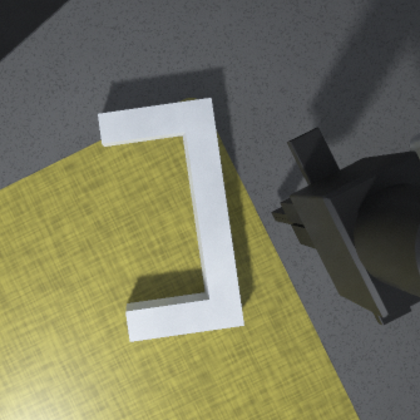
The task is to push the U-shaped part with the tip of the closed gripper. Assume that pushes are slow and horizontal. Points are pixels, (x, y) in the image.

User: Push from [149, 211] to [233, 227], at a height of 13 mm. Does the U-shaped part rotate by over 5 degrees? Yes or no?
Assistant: No
